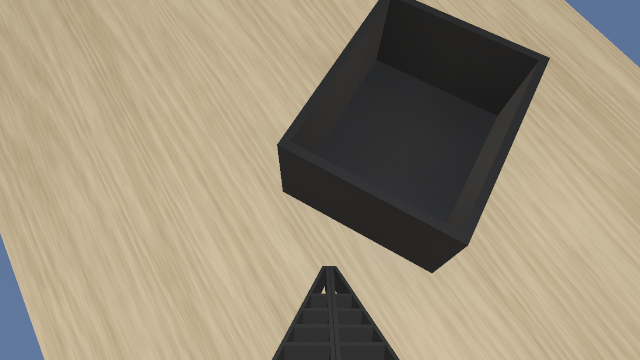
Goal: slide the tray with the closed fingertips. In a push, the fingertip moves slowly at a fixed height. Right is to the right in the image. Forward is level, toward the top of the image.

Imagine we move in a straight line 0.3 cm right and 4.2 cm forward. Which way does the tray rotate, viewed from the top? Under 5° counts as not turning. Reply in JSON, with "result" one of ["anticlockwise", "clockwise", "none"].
{"result": "clockwise"}

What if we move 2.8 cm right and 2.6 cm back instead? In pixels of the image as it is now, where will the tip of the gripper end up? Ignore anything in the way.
(397, 339)
